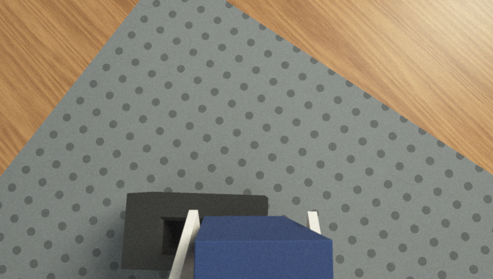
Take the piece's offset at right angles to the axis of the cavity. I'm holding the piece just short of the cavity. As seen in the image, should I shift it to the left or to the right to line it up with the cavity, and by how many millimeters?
To the left, 21.5 mm
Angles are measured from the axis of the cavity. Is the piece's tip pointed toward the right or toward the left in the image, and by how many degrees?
Toward the left, 6°
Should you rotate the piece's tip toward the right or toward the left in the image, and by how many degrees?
Toward the right, 6°
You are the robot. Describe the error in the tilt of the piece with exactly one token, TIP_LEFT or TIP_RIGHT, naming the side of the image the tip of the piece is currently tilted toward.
TIP_LEFT
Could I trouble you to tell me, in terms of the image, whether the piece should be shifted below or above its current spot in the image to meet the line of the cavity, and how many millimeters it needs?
Below, 6.4 mm
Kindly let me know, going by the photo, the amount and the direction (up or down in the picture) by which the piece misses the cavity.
Up, 6.4 mm
